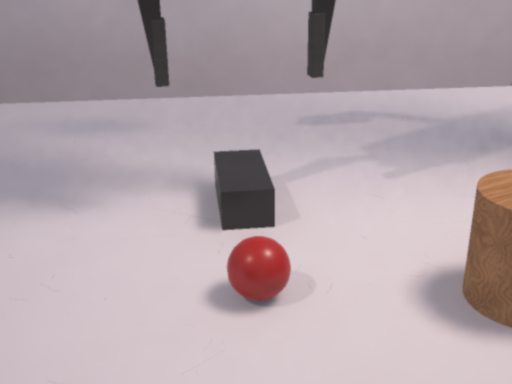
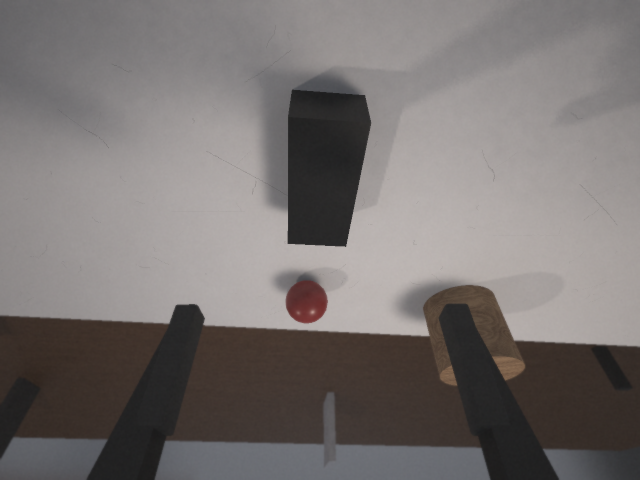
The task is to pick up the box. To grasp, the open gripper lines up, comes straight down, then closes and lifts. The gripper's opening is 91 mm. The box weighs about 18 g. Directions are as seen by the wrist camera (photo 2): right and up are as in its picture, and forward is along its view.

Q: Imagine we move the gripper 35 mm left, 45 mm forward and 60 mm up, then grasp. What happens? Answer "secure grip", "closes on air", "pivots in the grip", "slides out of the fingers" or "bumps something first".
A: bumps something first
